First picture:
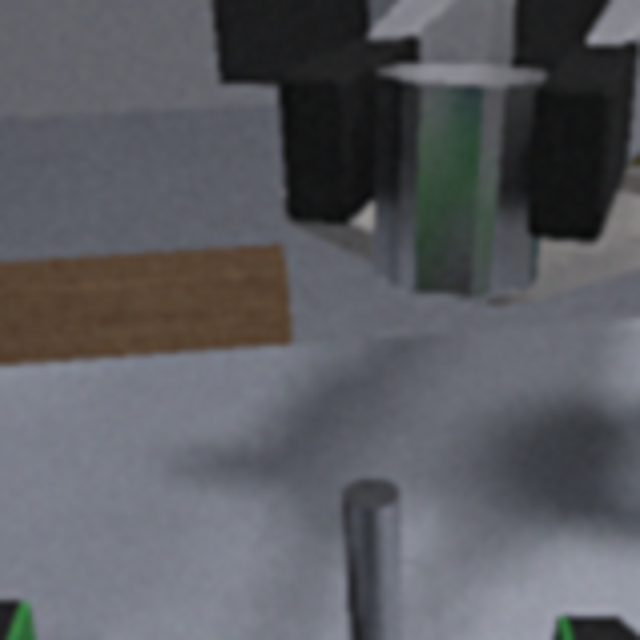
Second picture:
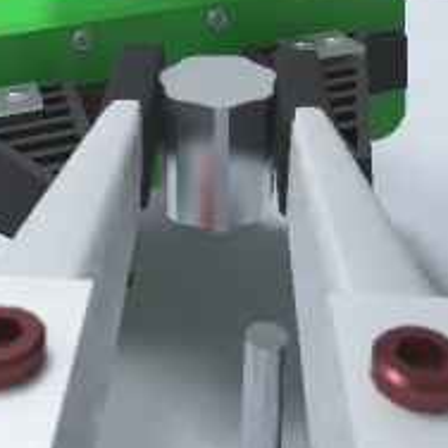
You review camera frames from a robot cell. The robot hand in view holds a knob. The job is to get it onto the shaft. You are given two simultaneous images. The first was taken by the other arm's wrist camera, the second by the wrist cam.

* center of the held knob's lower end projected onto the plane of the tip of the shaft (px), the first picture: (451, 488)
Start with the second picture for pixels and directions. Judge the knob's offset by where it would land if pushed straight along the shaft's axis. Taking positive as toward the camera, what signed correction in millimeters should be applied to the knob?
-4 mm
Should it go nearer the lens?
No
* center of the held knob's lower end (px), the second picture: (217, 199)
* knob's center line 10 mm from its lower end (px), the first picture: (460, 168)
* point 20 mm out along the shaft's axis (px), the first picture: (364, 318)
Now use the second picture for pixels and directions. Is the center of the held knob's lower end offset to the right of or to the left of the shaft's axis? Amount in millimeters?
8 mm left
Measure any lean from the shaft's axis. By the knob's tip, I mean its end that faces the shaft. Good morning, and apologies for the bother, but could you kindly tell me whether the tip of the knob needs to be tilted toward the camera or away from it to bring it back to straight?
Toward
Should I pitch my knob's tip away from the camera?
No.
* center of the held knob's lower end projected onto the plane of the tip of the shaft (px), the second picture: (211, 348)
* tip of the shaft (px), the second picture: (266, 335)
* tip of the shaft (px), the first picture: (370, 493)
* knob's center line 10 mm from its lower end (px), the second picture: (217, 134)
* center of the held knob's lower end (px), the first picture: (454, 274)
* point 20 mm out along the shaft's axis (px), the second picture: (273, 214)
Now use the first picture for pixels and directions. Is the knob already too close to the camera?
No
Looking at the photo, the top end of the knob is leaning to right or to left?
right
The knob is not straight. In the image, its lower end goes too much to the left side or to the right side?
left
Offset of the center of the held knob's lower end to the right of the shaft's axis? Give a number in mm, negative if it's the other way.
9
